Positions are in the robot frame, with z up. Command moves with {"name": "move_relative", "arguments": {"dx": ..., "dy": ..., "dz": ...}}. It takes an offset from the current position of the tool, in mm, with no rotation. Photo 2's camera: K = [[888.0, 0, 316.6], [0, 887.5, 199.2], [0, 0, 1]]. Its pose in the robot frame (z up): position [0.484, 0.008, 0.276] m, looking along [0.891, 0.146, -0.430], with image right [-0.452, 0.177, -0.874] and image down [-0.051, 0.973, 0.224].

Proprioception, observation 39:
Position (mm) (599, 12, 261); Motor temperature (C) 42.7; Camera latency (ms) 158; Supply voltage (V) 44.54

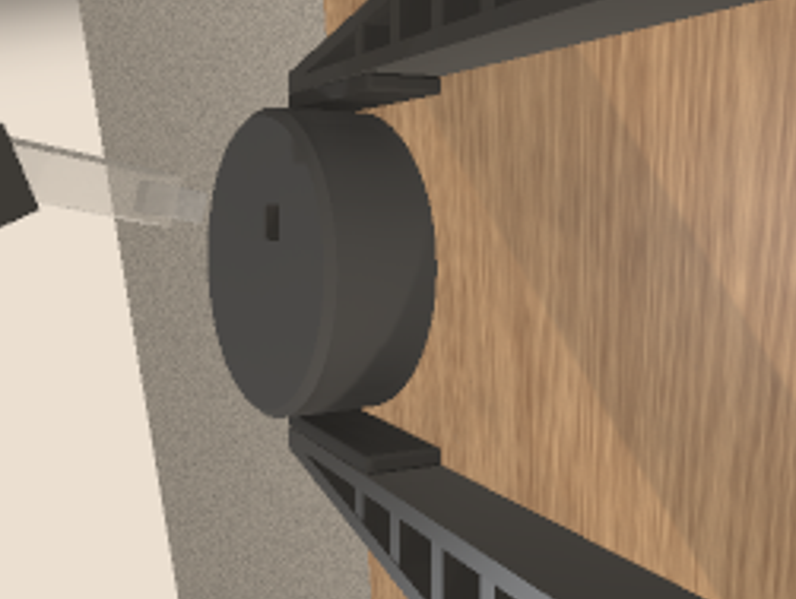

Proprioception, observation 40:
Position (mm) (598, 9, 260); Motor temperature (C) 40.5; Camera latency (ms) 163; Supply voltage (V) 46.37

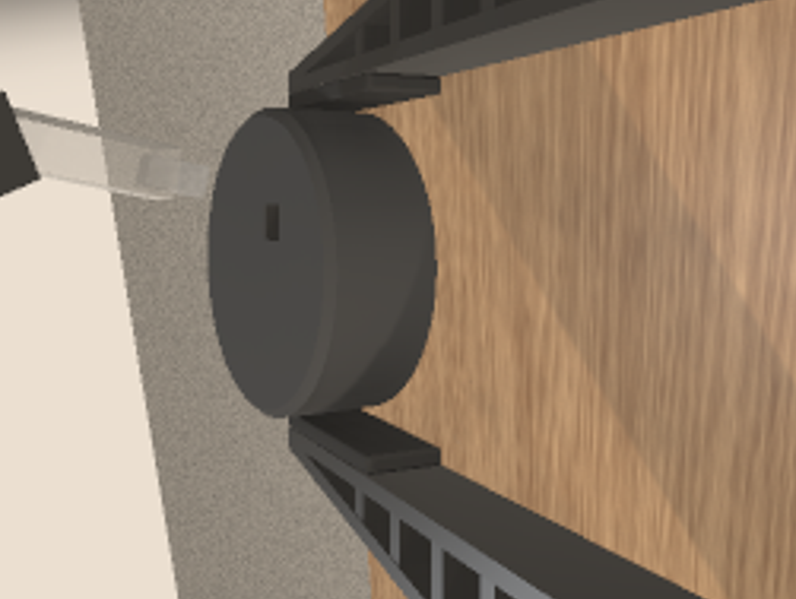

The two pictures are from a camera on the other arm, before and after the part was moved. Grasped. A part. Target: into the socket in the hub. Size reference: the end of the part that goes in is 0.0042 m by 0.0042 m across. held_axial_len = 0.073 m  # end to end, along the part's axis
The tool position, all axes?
(598, 9, 260)
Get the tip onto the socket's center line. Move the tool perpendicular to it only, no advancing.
{"name": "move_relative", "arguments": {"dx": -2, "dy": 5, "dz": 1}}
